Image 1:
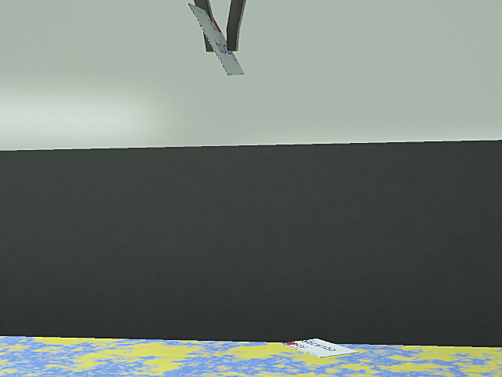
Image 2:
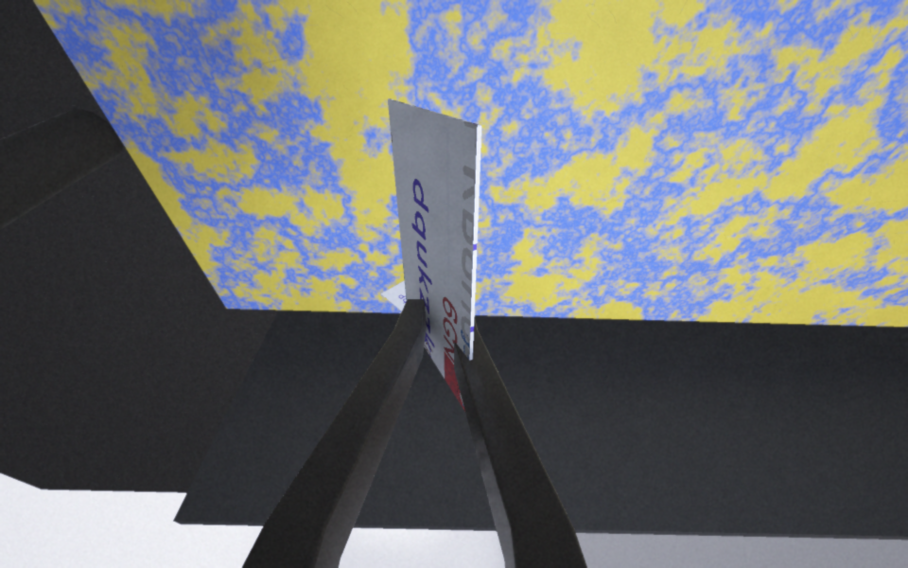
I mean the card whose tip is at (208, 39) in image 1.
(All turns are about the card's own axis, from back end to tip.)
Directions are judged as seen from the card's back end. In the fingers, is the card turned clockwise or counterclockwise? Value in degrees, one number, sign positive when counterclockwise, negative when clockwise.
-27.7
